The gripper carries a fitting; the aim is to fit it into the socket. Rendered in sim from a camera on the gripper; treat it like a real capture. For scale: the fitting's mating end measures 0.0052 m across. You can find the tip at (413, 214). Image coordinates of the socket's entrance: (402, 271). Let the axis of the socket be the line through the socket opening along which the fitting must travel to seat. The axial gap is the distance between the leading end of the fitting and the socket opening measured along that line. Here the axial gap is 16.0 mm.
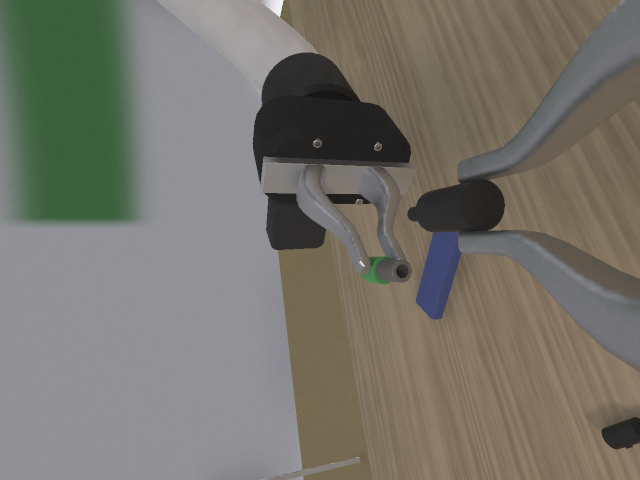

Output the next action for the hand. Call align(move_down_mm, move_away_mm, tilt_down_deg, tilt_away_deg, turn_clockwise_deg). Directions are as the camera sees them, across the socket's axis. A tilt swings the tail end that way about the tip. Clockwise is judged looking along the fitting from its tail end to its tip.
align(20.6, 2.6, -3, 5, 0)
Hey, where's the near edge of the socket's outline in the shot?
(396, 271)
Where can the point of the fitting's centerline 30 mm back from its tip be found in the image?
(465, 207)
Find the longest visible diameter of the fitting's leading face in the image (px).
15 px
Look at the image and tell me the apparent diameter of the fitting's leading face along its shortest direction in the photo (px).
14 px
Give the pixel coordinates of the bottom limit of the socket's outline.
(403, 278)
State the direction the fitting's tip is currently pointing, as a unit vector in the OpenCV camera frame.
[-0.23, 0.00, 0.97]
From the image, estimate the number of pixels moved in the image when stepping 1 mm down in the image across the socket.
2.6
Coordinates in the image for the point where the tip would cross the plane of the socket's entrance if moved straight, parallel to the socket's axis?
(391, 219)
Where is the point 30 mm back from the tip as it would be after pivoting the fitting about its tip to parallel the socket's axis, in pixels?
(473, 201)
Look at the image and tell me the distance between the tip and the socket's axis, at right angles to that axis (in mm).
20.7 mm
